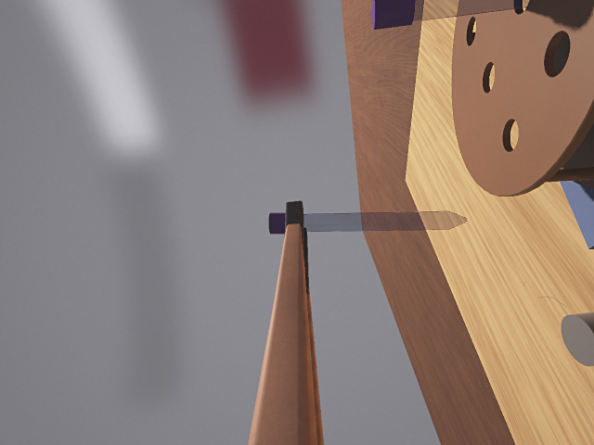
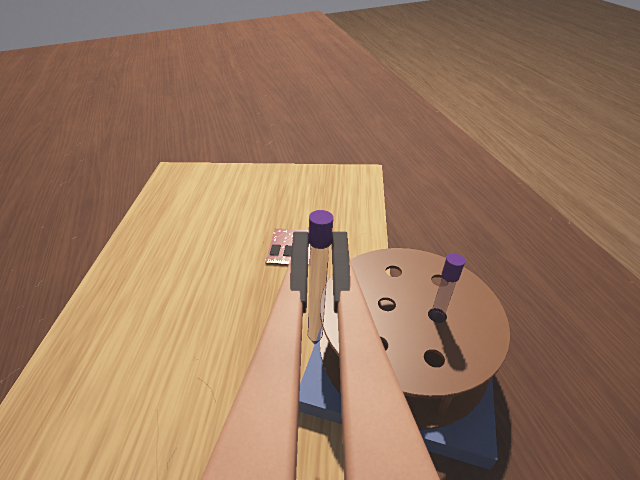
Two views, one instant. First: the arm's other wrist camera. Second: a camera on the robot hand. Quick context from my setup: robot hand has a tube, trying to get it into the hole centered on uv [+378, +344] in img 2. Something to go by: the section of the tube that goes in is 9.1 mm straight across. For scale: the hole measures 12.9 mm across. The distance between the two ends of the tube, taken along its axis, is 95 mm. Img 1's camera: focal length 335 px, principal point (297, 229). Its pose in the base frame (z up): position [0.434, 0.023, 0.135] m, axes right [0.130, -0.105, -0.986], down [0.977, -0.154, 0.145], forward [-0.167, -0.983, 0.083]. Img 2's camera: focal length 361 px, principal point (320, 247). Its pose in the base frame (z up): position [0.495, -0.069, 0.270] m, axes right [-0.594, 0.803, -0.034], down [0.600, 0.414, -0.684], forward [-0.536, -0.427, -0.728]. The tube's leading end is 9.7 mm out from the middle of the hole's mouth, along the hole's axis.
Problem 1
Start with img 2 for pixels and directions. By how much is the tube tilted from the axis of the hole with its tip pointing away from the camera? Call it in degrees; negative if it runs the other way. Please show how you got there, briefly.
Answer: If it were straight, the tube would be seen about 35° from end-on
It's seen about 35° from end-on
Its back end leans 35 - 35 = 0°
=> 0
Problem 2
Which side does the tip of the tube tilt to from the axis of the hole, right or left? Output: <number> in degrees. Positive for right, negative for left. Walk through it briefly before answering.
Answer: Tip at (314, 342)
50 mm back along its center line: (317, 286)
If it were straight, that would be at (313, 286)
The difference has a component of 4.0 px right
At about 1.9 px/mm, that's 4.0 / 1.9 = 2.1 mm
Its back end leans asin(2.1 / 50) = 2° that way, so its tip points left
=> -2
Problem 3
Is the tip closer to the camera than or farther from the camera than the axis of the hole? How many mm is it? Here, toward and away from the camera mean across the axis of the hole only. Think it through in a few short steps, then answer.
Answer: Img 2: tip at (314, 342), hole at (378, 344)
Img 1: tip at (466, 220), hole at (510, 135)
Let g be the gap along the axis, d the offset away from img 2's camera, and s the offset to the right in img 2
s ≈ -39.7 mm
In img 2 it looks -7.4 mm out along the axis: 0.58 g + 0.81 d + 0.12 s = -7.4
In img 1 it looks 15.7 mm out along the axis: 0.91 g + 0.32 d - 0.26 s = 15.7
Solving: g = 9.4 mm, d = -10.0 mm
=> closer, 10.0 mm
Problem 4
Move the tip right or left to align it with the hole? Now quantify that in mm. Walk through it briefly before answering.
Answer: Tip at (314, 342), hole at (378, 344)
Gap along the axis ≈ 9.7 mm
Pushed straight in, it lands at (314, 351)
Its miss has a component of 62.6 px left
Scale that way ≈ 1.58 px/mm
Offset = 62.6 / 1.58 = 39.6 mm
=> right, 39.6 mm
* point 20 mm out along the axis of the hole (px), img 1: (457, 139)
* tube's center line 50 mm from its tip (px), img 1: (360, 221)
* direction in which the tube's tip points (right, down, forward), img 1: [0.99, -0.02, -0.11]
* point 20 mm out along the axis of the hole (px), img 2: (381, 325)
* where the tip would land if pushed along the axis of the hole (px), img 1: (487, 218)
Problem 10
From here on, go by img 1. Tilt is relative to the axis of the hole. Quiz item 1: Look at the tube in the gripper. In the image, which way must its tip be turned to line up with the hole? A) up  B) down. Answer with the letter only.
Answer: A
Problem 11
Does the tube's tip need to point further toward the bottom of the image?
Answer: No
